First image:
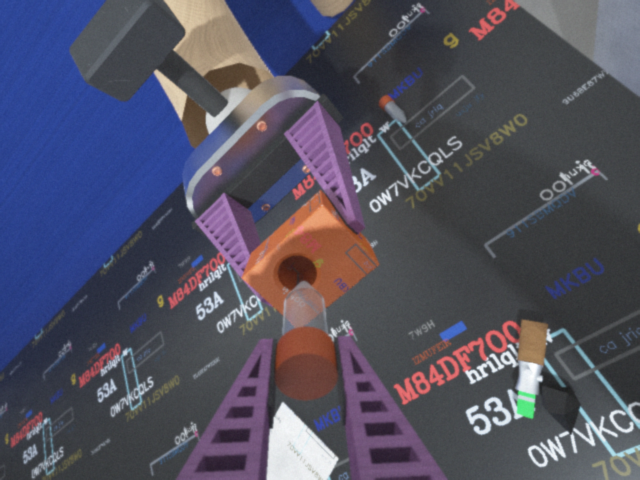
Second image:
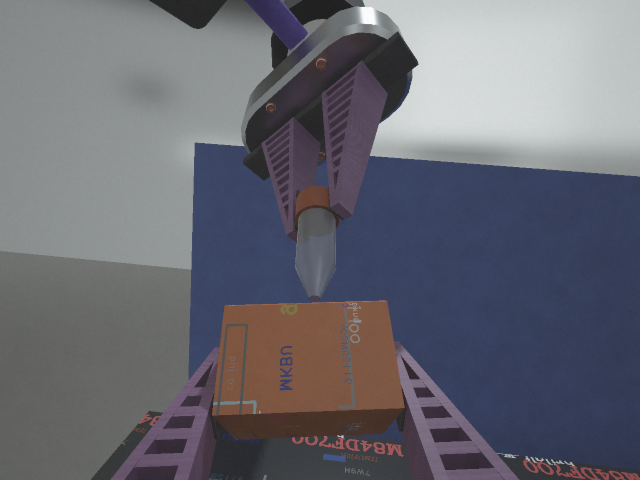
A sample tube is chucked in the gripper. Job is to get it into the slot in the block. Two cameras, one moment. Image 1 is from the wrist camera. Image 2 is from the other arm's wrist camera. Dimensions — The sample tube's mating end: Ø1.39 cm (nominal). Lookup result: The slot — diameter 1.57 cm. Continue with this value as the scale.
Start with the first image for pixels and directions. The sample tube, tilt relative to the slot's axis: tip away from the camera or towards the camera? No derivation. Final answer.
Towards
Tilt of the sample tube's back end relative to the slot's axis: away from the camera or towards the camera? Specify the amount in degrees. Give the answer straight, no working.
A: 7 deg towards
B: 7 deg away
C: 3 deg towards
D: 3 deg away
B
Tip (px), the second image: [314, 298]
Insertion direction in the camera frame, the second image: [0.04, 0.81, -0.59]
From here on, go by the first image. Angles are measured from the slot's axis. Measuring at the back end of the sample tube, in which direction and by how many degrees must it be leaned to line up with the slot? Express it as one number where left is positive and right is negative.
+2°
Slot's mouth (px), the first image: [297, 275]
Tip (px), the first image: [303, 285]
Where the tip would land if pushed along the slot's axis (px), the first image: [304, 274]
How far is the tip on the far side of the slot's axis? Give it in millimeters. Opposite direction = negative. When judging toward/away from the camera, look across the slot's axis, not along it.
-0.4
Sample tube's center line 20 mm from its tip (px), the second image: [316, 250]
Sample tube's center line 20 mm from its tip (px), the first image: [304, 318]
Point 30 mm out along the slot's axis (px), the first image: [294, 314]
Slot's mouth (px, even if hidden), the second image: [322, 323]
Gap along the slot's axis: 9.2 mm
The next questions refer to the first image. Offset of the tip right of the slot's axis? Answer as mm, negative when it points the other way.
2.7
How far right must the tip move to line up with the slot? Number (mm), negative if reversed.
-2.7
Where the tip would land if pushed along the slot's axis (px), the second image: [315, 325]
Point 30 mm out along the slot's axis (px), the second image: [318, 241]
